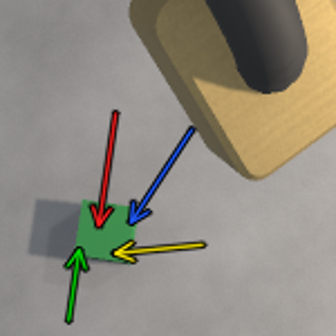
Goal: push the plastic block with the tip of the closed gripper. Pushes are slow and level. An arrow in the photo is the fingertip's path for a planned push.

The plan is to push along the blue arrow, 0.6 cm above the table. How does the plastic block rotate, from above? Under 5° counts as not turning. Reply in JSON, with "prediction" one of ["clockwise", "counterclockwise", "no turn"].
{"prediction": "clockwise"}
